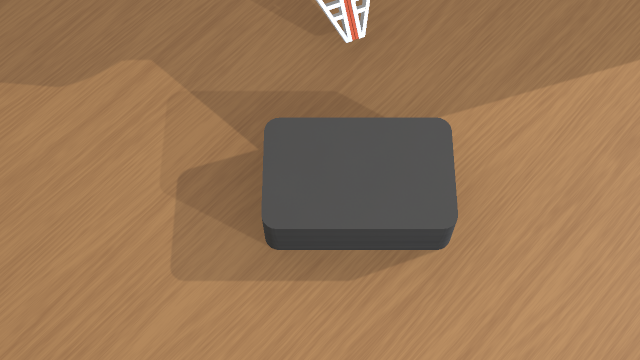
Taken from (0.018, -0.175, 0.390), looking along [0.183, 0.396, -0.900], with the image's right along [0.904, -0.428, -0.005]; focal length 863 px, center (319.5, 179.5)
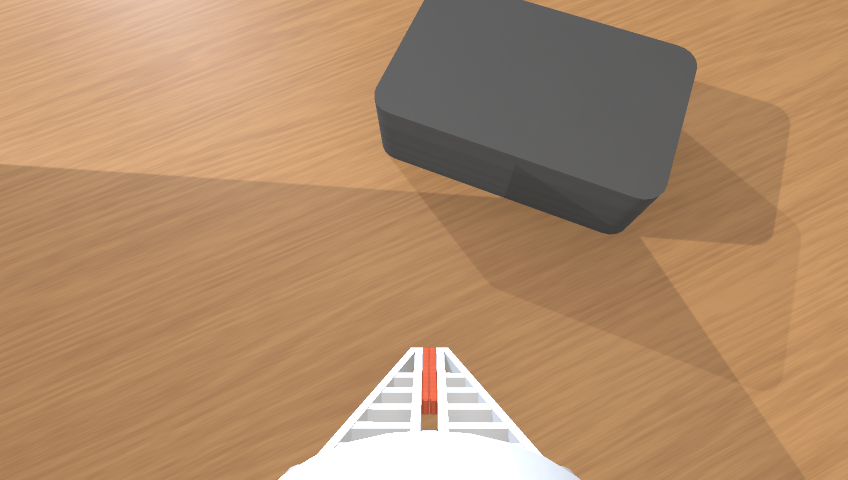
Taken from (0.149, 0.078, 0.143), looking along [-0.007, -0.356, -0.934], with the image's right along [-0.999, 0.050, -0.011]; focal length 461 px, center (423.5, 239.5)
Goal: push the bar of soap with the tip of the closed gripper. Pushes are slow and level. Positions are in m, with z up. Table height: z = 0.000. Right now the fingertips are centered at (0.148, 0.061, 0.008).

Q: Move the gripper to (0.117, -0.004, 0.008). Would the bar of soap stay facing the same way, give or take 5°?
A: Yes
